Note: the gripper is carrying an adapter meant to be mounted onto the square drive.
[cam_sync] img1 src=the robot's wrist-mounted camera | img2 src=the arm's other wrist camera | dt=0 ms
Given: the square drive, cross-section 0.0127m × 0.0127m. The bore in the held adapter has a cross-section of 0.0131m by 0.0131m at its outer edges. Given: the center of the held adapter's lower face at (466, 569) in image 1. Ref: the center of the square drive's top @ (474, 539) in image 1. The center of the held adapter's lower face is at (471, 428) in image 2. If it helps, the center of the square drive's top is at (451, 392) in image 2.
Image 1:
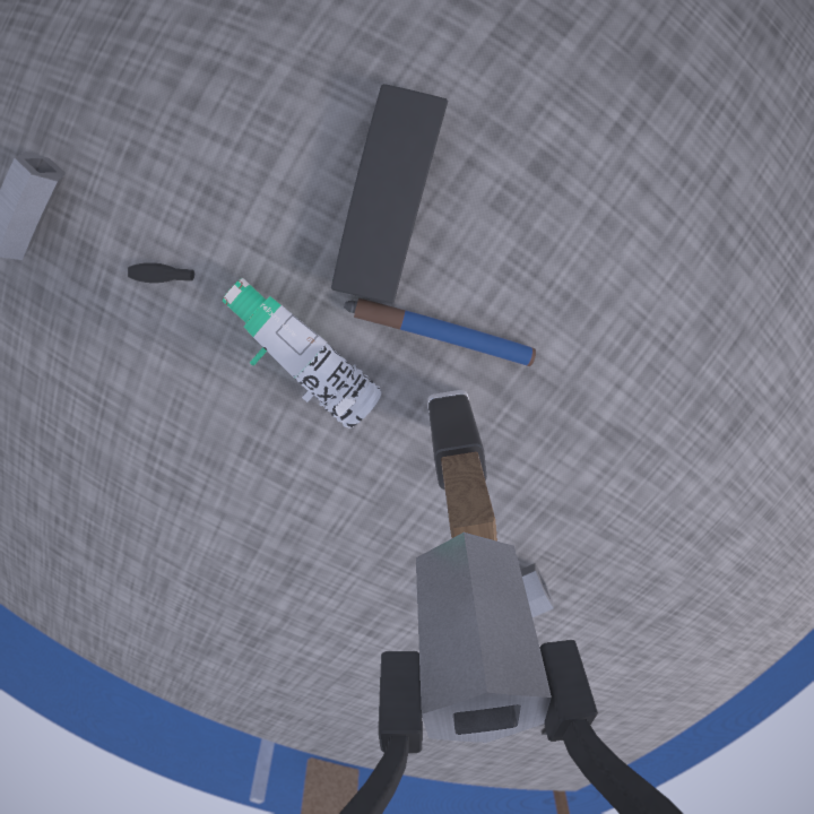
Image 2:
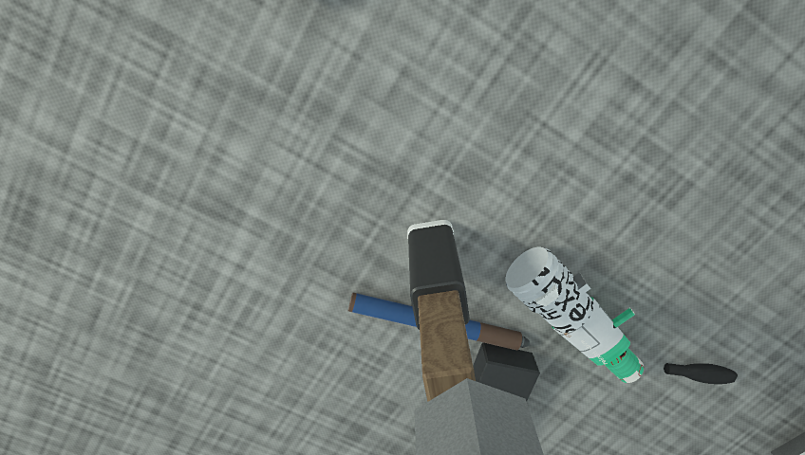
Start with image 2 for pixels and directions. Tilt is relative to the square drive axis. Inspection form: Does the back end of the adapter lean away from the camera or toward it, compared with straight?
The back end leans 4° toward the camera.

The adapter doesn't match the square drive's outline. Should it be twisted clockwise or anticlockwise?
anticlockwise

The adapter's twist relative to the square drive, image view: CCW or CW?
CW
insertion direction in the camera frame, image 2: [-0.01, -0.42, 0.91]
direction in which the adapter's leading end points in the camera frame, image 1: [-0.01, -0.48, 0.88]
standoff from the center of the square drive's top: 11.5 mm
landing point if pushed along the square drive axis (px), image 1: (461, 540)
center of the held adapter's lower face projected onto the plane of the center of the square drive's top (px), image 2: (465, 391)
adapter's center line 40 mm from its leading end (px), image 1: (485, 710)
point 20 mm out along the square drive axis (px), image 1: (484, 592)

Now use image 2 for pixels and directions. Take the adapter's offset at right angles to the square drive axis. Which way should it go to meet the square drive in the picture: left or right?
Left

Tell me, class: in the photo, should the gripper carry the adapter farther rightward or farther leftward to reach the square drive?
It should carry it farther leftward.
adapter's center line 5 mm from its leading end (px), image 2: (474, 445)
